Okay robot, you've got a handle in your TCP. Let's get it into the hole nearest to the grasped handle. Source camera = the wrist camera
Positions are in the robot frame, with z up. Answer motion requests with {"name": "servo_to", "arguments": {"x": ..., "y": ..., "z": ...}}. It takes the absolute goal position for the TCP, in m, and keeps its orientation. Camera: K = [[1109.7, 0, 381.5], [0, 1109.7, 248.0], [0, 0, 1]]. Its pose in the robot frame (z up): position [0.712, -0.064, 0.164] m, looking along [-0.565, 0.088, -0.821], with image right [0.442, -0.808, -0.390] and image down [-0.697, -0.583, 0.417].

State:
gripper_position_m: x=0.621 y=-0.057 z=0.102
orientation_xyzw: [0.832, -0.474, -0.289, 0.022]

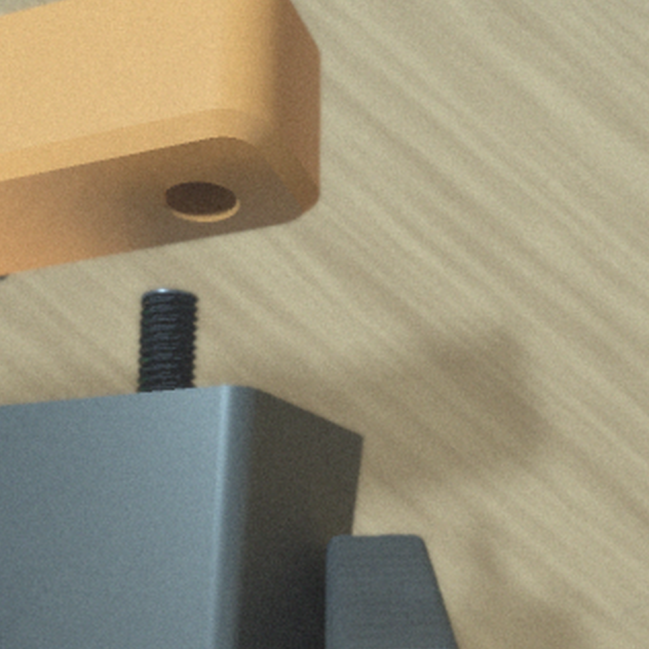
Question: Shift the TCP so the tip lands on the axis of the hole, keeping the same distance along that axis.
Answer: {"name": "servo_to", "arguments": {"x": 0.629, "y": -0.058, "z": 0.105}}
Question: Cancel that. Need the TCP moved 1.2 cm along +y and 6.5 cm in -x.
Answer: {"name": "servo_to", "arguments": {"x": 0.556, "y": -0.045, "z": 0.102}}
